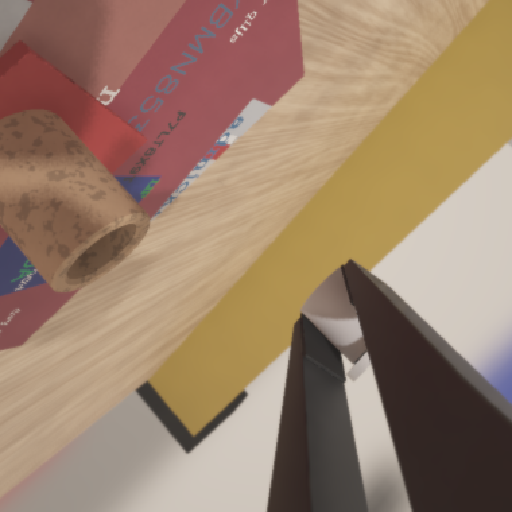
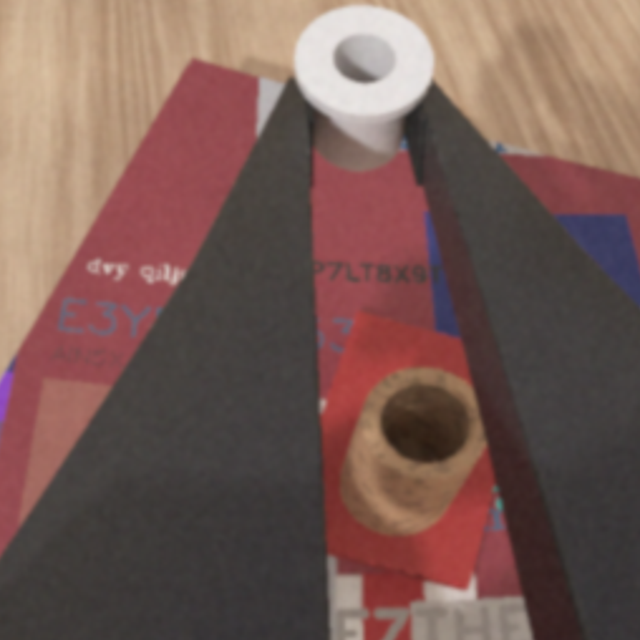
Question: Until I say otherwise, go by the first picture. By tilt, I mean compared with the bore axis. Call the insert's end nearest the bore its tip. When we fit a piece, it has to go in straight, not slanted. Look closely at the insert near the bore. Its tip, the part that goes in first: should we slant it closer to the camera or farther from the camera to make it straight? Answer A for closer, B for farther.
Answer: A
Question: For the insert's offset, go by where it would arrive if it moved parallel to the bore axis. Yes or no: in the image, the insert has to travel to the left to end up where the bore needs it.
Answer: Yes
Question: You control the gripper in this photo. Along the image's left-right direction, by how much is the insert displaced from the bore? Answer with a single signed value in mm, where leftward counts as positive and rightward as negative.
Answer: -25.8 mm
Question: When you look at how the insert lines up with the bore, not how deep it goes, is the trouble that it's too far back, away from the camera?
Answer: Yes
